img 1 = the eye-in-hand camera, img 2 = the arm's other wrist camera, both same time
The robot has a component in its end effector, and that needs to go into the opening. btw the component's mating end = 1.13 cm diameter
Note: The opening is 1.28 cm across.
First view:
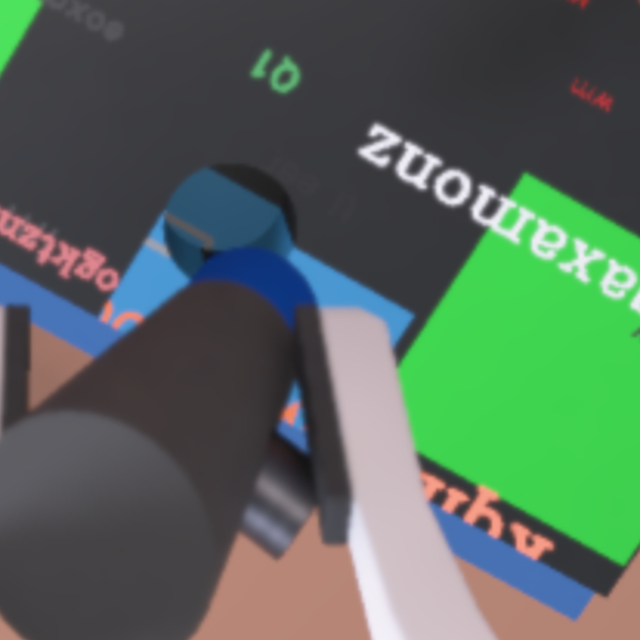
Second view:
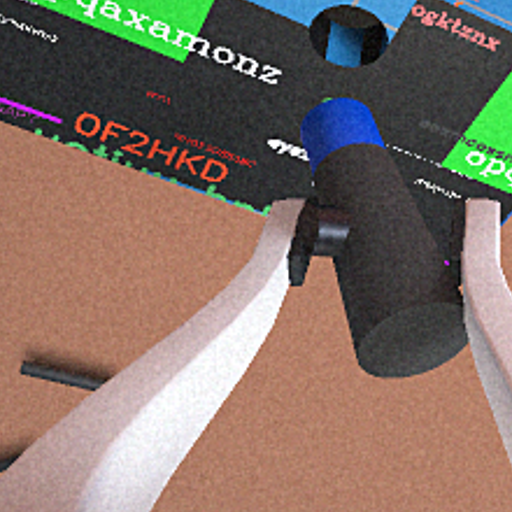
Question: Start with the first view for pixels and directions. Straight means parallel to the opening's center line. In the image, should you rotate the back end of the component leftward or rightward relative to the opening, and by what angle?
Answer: Rightward, 18.7°

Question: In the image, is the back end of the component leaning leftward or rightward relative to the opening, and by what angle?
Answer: Leftward, 18.7°

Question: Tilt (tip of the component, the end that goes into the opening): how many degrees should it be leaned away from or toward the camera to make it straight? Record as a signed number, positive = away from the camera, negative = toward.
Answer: -9.0°

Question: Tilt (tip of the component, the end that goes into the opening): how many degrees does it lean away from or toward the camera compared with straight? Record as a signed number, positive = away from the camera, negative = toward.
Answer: 9.0°

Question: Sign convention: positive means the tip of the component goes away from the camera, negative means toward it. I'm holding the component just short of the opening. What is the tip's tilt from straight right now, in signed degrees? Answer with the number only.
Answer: 9.0
